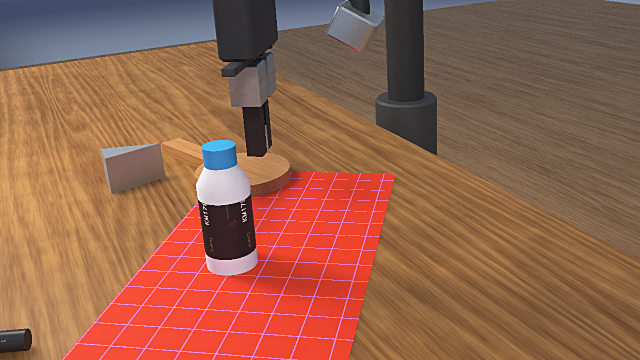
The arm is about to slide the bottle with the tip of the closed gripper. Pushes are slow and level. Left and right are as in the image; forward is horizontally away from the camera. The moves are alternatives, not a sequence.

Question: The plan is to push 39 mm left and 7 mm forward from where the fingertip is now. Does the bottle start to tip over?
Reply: Yes.

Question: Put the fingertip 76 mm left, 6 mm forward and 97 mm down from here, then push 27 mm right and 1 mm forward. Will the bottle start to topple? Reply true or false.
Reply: false

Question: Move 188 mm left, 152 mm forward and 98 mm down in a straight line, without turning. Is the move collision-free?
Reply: No
